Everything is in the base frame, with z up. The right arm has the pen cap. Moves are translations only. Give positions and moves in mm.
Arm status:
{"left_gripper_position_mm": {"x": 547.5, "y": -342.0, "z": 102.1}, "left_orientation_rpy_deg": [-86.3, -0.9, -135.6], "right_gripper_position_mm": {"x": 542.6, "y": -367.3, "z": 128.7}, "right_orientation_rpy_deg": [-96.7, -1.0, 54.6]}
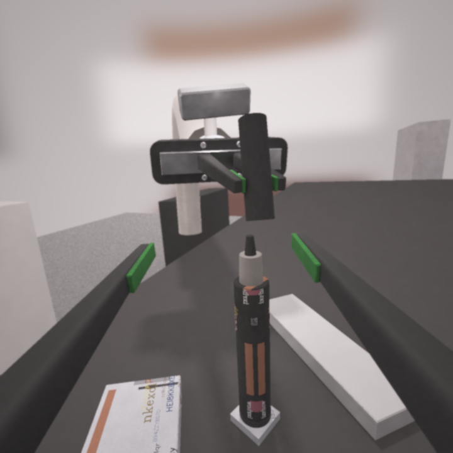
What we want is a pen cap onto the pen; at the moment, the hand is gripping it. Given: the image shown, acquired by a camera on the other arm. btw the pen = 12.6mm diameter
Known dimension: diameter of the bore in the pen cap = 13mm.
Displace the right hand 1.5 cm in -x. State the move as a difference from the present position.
{"x": -15.0, "y": 0.0, "z": 0.0}

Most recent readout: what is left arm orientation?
[-86.3, -0.9, -135.6]
